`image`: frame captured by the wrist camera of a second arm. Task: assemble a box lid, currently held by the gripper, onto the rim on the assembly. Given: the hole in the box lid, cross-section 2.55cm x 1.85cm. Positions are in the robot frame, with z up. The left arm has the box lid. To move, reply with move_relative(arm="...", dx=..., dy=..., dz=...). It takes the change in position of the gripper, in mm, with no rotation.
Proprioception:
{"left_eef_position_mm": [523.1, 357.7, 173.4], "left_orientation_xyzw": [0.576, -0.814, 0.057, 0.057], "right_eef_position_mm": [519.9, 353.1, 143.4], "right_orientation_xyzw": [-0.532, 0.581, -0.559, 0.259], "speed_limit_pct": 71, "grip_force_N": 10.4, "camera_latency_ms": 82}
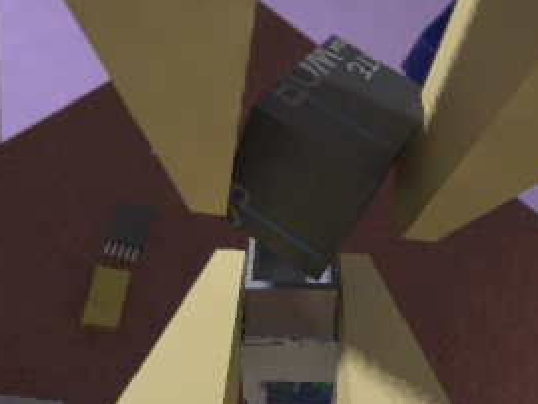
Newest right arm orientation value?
[-0.532, 0.581, -0.559, 0.259]

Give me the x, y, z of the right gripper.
[519.9, 353.1, 143.4]

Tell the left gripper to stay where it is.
move_relative(arm="left", dx=0.0, dy=0.0, dz=0.0)
